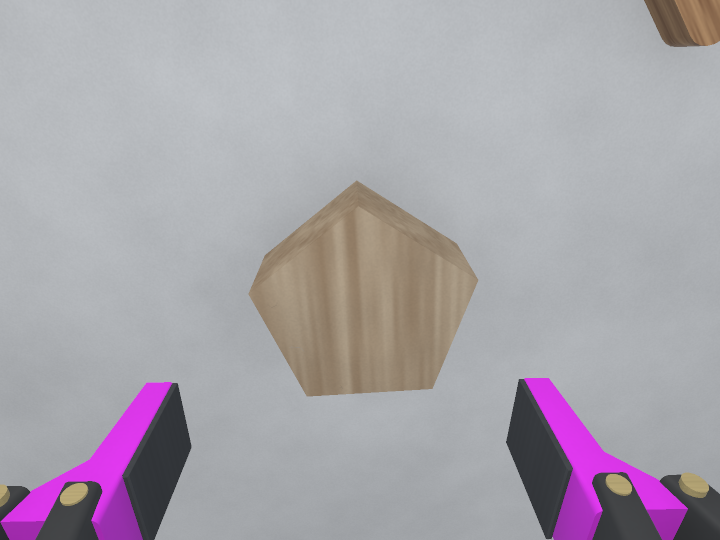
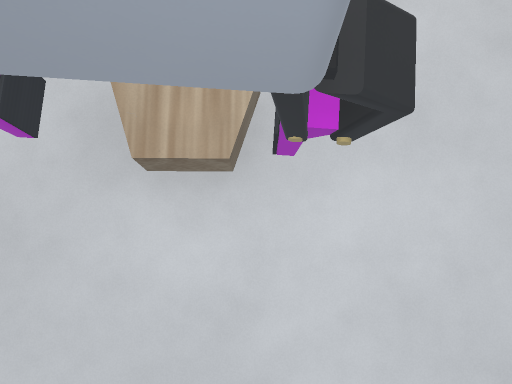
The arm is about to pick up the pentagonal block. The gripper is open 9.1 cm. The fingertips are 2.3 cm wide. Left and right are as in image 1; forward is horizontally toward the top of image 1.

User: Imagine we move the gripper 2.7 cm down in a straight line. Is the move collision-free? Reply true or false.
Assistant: true
